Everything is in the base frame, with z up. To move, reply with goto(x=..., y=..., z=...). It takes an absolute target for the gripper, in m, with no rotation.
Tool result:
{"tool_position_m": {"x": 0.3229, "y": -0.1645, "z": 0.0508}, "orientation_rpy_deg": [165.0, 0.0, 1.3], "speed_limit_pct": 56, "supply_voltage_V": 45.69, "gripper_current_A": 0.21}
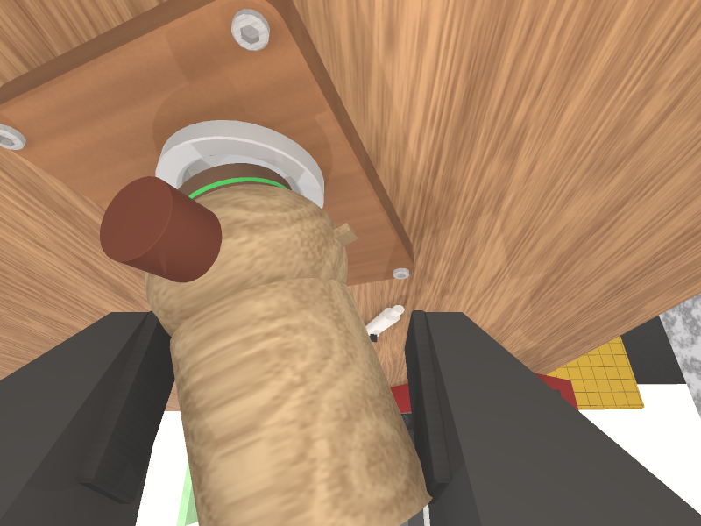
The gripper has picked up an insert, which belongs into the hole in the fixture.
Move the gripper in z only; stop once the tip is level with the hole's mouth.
goto(x=0.3229, y=-0.1645, z=0.0450)
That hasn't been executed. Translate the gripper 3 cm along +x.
goto(x=0.3529, y=-0.1645, z=0.0508)
